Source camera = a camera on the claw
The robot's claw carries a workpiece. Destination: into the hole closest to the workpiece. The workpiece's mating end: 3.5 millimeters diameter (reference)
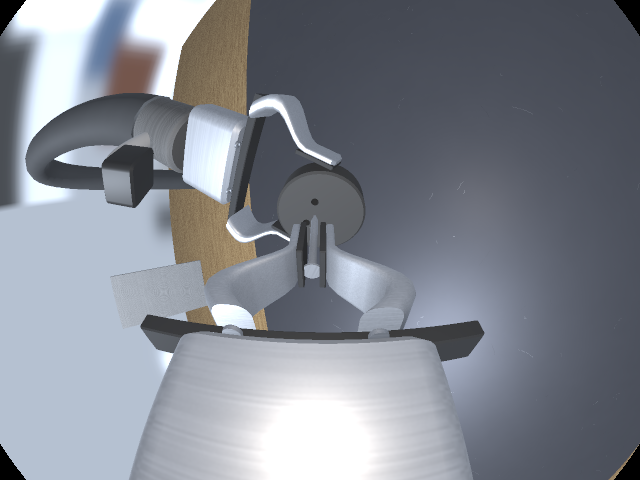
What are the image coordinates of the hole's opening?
[314, 202]
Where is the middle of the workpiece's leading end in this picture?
[315, 215]
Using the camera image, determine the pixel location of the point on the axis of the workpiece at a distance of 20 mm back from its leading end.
[313, 239]
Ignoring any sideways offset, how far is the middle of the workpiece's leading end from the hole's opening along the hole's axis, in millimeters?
11.6 mm
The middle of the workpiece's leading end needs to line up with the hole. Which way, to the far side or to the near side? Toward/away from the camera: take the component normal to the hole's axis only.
near side
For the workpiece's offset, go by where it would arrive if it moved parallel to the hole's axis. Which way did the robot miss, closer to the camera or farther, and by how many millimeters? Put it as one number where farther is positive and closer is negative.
+1.5 mm
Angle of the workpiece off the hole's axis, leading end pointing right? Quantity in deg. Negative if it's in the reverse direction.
-3
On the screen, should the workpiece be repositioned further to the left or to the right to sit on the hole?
It should be repositioned further to the left.
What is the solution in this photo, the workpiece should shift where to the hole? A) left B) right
A
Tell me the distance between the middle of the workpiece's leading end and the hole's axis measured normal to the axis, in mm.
1.9
